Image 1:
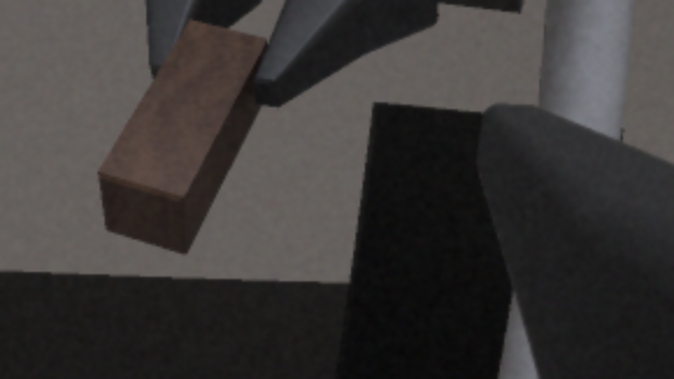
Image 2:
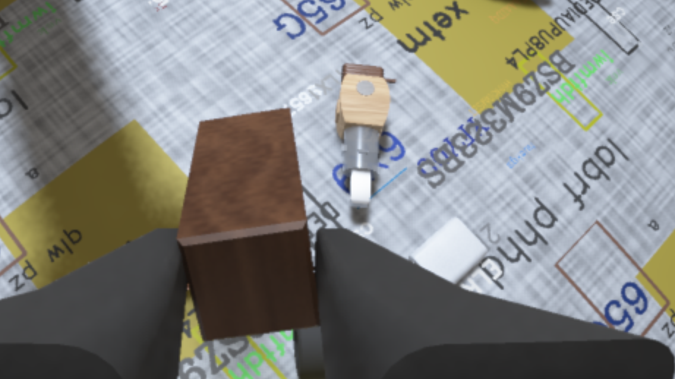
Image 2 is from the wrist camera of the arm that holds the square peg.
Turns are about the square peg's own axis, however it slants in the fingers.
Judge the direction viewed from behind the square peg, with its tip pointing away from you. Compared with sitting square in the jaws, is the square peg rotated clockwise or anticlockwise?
Anticlockwise
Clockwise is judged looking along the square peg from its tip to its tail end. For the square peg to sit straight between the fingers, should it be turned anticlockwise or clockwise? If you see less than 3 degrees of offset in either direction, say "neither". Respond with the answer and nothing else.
Anticlockwise
